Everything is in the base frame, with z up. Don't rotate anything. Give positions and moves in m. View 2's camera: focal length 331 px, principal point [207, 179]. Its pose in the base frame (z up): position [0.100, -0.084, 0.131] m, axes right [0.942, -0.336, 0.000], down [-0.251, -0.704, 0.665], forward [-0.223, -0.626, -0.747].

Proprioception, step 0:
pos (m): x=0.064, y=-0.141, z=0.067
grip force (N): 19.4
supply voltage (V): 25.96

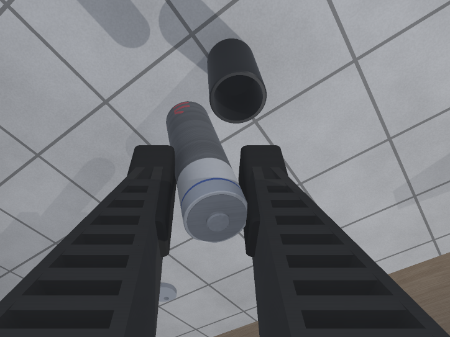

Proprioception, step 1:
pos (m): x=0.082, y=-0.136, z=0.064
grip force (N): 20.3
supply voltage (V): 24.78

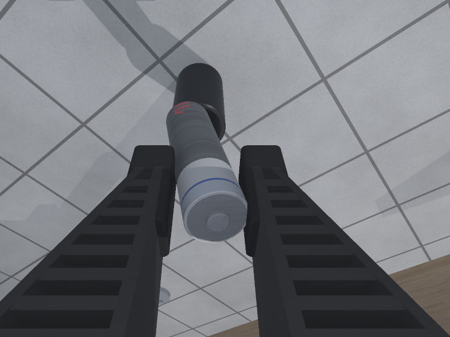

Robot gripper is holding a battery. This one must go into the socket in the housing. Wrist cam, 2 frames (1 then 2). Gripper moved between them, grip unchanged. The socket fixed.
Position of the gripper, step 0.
x=0.064, y=-0.141, z=0.067
